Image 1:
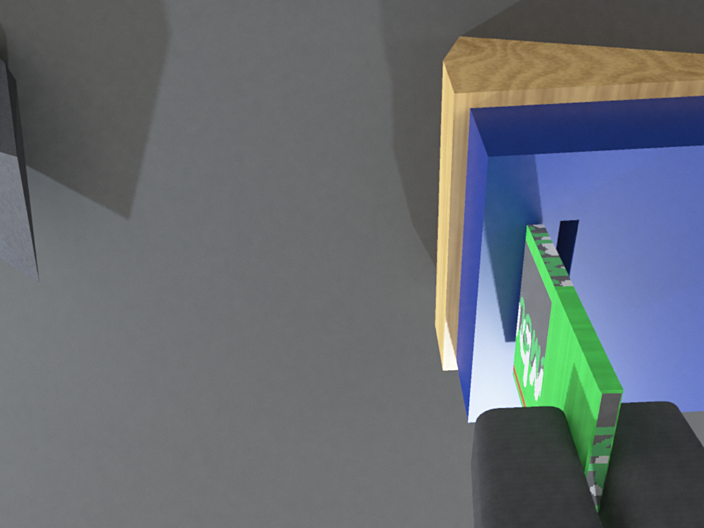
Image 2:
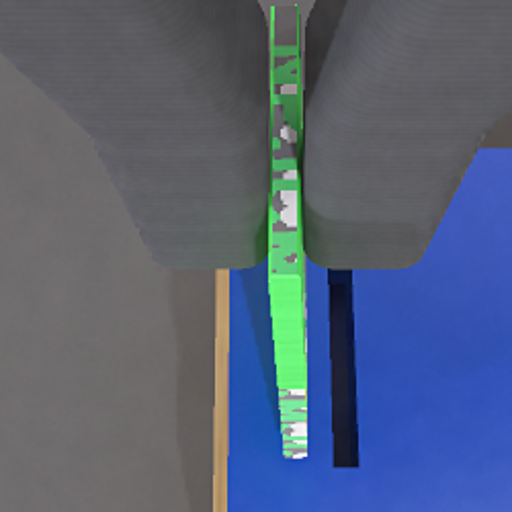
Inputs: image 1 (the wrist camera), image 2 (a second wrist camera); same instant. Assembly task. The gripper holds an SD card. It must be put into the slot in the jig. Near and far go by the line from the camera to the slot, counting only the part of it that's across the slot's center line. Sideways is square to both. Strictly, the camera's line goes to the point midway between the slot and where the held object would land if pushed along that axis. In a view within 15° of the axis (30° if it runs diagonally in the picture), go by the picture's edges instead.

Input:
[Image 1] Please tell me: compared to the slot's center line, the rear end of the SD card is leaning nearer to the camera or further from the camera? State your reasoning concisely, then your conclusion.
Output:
If it were straight, the SD card would be seen about 42° from end-on
It's seen about 36° from end-on
Its rear end leans 42 - 36 = 6° nearer to the camera, so its leading end points further from the camera
Answer: Nearer

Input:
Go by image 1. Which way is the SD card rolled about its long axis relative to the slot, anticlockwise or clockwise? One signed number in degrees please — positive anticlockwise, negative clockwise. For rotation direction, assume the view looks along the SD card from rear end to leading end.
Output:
-1
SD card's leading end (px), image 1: (526, 303)
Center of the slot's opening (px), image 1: (557, 294)
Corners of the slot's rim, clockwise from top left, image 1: (560, 220), (579, 219), (555, 358), (539, 359)
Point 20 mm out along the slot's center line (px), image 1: (602, 405)
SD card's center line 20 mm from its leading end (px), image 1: (563, 403)
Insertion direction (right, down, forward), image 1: [-0.02, -0.60, 0.80]
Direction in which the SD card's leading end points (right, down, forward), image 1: [0.01, -0.51, 0.86]
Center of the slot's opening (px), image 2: (342, 345)
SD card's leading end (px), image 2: (295, 339)
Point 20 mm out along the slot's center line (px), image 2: (353, 255)
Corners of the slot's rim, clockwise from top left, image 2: (326, 232), (350, 232), (359, 468), (333, 468)
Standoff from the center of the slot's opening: 1.5 mm
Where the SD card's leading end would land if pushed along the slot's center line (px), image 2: (295, 345)
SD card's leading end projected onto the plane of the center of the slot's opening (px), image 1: (524, 296)

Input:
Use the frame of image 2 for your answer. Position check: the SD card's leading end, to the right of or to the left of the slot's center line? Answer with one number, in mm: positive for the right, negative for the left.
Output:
-4.5
